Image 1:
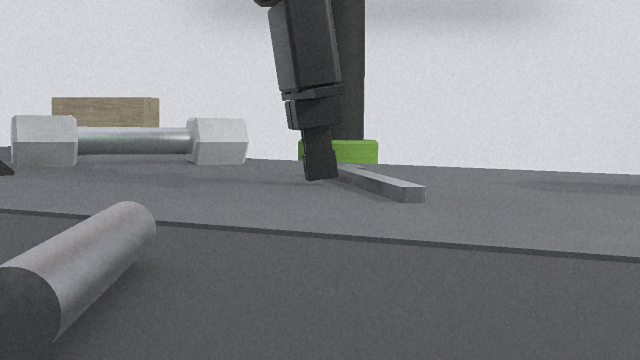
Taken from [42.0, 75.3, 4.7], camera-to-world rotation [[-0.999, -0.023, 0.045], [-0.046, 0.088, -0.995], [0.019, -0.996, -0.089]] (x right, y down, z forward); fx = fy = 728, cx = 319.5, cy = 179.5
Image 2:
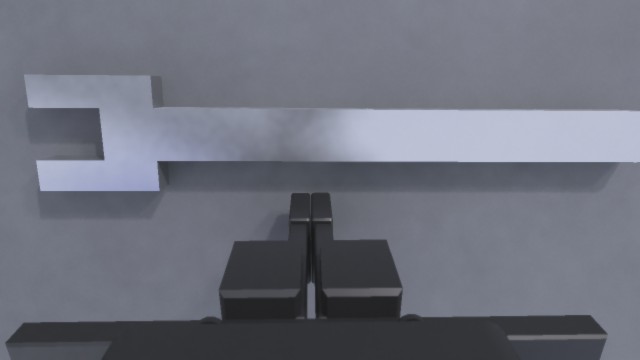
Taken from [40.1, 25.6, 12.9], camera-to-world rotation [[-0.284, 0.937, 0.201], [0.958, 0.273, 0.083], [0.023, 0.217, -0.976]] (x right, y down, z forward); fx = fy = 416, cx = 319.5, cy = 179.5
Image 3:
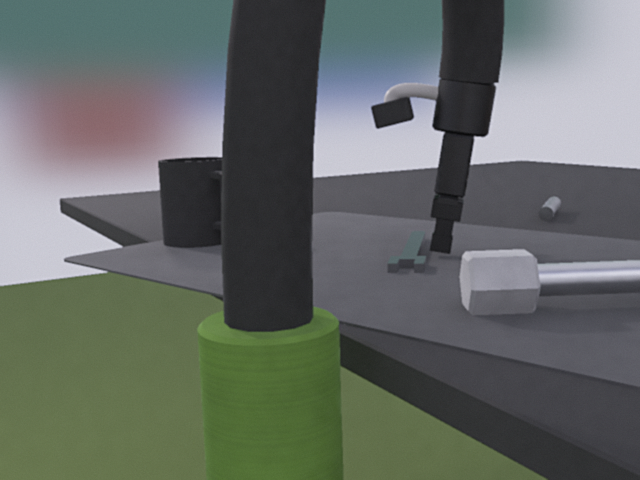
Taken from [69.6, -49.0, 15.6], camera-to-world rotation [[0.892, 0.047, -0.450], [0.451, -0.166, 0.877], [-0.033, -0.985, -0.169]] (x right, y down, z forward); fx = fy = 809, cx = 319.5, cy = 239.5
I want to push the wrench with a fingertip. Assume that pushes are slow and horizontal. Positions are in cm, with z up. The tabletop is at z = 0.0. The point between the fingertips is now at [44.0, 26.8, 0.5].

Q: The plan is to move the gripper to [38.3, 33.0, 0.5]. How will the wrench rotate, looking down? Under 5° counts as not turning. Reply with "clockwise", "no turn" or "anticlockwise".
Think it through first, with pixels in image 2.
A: The push goes from [310, 222] to [566, 100].
In image 2, it goes mostly right.
The center of mass is at [319, 134].
The push's line passes below the center of mass.
Pushing right, below the center of mass, turns it counterclockwise.
Answer: anticlockwise

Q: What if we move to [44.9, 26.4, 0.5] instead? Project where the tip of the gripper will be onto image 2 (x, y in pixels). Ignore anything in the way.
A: [292, 246]

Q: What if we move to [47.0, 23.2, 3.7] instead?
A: [137, 338]

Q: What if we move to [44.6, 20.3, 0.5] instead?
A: [99, 181]

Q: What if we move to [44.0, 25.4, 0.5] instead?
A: [267, 210]

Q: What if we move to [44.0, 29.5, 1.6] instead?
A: [400, 259]
